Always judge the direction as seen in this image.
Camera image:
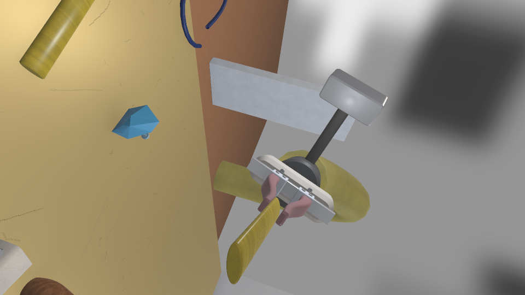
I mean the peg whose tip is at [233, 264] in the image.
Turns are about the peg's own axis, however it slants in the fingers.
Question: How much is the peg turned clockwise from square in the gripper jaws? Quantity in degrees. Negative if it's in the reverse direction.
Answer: -30.0
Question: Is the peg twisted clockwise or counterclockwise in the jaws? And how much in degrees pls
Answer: counterclockwise, 30.0 degrees
